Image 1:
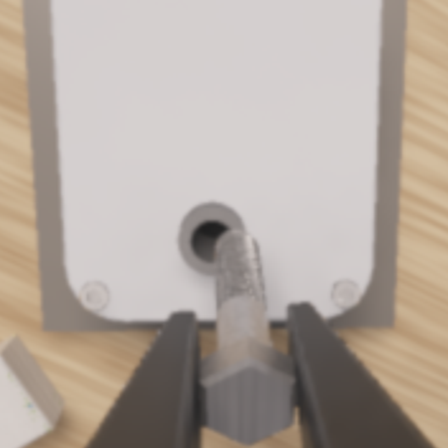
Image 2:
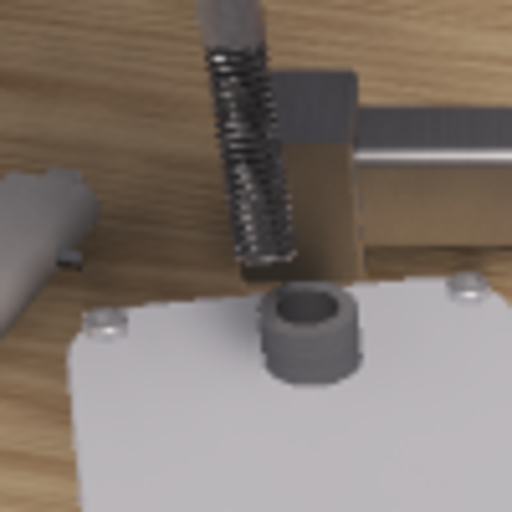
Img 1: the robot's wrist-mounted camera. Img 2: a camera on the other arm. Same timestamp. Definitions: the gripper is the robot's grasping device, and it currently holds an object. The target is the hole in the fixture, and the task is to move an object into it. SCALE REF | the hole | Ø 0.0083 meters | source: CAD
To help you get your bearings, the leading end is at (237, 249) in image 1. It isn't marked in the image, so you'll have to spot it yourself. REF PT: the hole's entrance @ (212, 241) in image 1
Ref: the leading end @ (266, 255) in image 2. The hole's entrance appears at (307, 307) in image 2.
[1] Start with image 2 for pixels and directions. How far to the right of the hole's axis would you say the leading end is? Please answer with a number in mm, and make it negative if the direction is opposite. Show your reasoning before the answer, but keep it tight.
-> Leading end at (266, 255), hole at (307, 307)
Gap along the axis ≈ 7.9 mm
Pushed straight in, it lands at (273, 310)
Its miss has a component of 34.1 px left
Scale that way ≈ 7.81 px/mm
Offset = 34.1 / 7.81 = 4.4 mm
Answer: -4.4

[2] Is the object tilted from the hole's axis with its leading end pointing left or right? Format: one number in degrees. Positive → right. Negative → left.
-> 1

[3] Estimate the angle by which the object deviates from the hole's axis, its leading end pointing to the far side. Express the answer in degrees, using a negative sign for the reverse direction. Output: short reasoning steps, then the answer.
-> If it were straight, the object would be seen about 59° from end-on
It's seen about 74° from end-on
Its rear end leans 74 - 59 = 15° to the far side, so its leading end points to the near side
Answer: -15
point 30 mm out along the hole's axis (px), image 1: (211, 273)
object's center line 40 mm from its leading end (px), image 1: (245, 368)
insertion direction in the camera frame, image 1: [-0.08, -0.25, 0.96]
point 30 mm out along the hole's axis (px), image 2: (281, 86)
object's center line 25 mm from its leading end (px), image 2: (235, 47)
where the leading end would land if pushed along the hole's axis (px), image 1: (236, 242)
